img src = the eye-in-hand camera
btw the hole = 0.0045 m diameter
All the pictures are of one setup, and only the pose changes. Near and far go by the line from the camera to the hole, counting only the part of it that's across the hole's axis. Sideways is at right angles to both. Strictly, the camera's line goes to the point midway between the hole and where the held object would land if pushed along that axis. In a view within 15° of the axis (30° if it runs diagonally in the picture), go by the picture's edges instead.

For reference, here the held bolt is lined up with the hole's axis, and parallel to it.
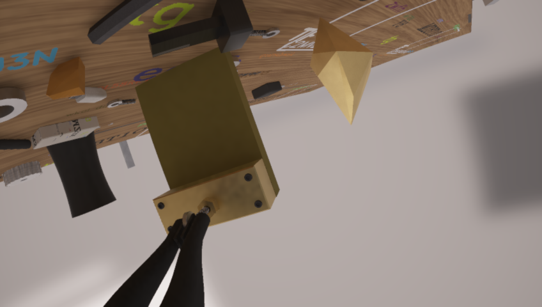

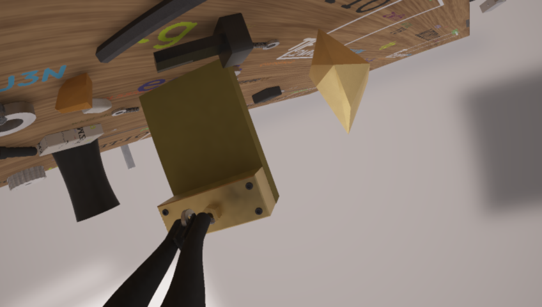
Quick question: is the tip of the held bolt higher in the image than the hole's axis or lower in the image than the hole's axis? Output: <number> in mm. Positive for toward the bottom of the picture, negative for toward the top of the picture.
-0.8
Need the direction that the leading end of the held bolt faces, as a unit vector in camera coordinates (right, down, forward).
[0.32, 0.19, 0.93]

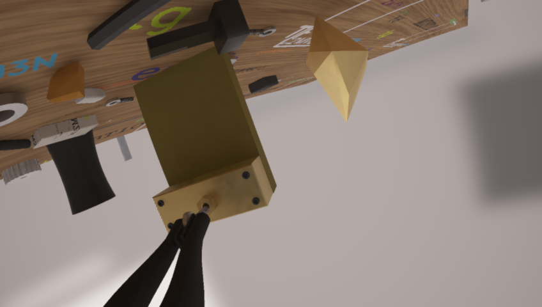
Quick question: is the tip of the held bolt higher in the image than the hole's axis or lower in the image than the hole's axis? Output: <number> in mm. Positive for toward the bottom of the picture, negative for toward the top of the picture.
-0.3
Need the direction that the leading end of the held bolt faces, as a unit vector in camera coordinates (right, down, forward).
[0.14, -0.15, 0.98]

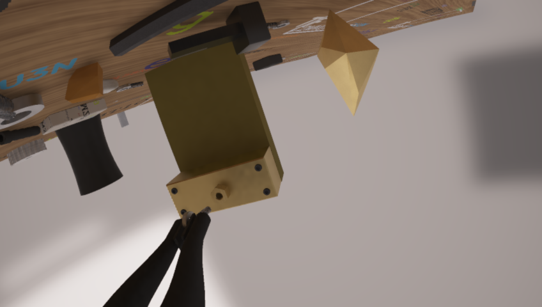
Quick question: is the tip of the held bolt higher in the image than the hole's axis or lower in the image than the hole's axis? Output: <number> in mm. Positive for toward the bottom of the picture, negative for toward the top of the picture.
0.3
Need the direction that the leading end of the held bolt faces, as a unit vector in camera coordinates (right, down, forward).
[0.20, -0.15, 0.97]

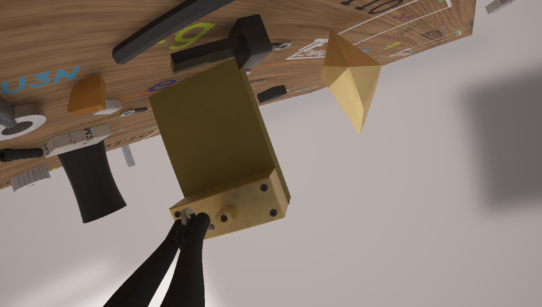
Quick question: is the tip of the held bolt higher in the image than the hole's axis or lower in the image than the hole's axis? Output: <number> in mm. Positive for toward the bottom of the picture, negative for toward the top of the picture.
1.5
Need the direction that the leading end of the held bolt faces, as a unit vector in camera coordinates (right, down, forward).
[0.34, 0.38, 0.86]

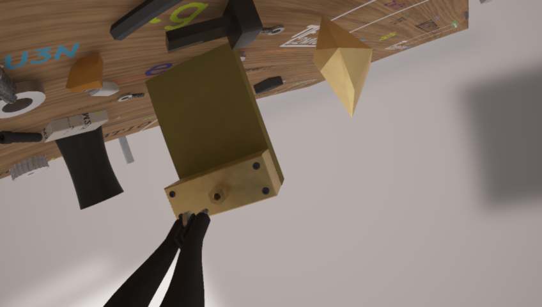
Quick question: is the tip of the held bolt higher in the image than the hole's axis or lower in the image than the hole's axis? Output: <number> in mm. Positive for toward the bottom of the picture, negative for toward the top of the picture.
5.2
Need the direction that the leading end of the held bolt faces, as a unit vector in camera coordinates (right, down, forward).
[0.14, -0.09, 0.99]

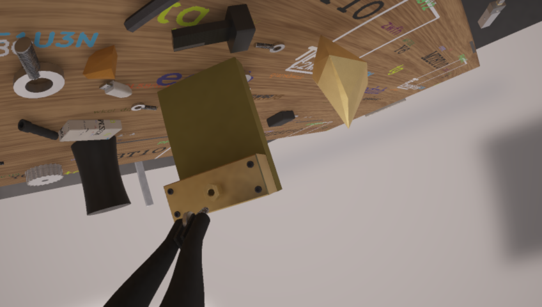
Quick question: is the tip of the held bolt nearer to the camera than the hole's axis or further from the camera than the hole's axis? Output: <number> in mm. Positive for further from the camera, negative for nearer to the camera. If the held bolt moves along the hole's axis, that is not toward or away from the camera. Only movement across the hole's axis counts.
-1.8
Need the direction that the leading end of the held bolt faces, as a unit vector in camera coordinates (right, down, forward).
[0.14, -0.13, 0.98]

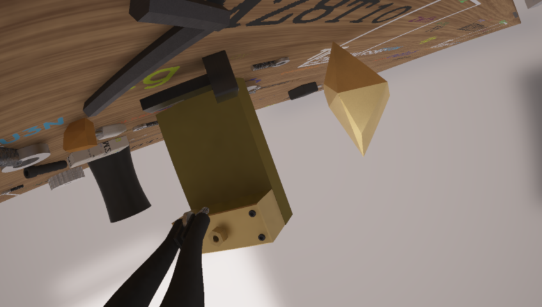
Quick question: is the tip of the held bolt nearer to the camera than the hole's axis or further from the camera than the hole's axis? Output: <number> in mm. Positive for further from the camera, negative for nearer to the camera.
-18.7
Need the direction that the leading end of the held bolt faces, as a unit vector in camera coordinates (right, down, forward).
[0.14, -0.13, 0.98]
